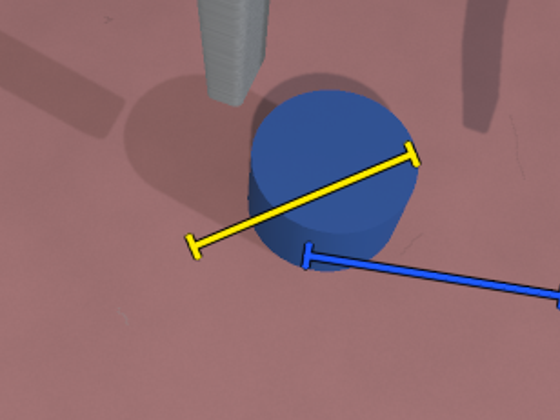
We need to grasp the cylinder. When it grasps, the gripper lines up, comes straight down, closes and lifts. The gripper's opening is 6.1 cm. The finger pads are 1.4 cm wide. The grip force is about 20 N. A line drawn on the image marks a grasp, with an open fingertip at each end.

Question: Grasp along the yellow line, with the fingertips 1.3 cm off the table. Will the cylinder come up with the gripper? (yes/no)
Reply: yes
